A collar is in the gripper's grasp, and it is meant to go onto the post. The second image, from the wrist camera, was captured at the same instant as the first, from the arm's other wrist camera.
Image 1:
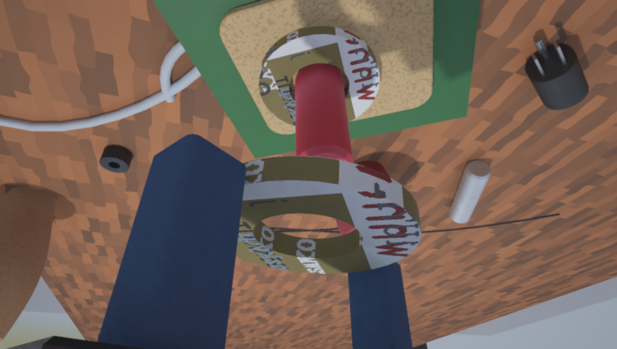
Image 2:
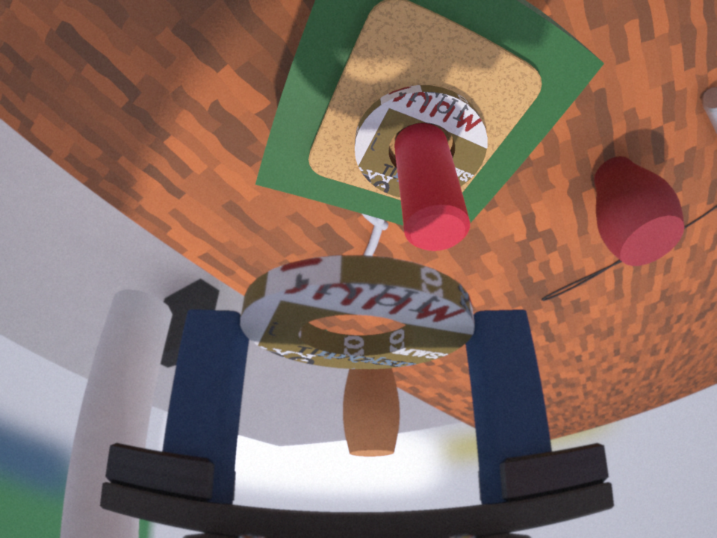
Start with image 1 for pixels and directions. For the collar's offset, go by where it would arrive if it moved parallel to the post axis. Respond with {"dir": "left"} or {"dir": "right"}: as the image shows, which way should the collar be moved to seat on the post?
{"dir": "right"}
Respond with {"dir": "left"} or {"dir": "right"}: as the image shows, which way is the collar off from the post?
{"dir": "left"}
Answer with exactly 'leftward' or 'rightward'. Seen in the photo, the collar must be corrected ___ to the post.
rightward
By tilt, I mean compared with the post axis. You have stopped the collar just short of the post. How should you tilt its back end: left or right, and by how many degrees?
Right, 6°
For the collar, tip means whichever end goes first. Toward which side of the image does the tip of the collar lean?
Right
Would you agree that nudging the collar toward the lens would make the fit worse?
Yes
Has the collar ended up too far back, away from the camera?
No
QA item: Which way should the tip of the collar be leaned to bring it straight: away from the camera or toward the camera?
The tip should be leaned 2° away from the camera.
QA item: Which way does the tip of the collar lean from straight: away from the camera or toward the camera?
The tip leans 2° toward the camera.
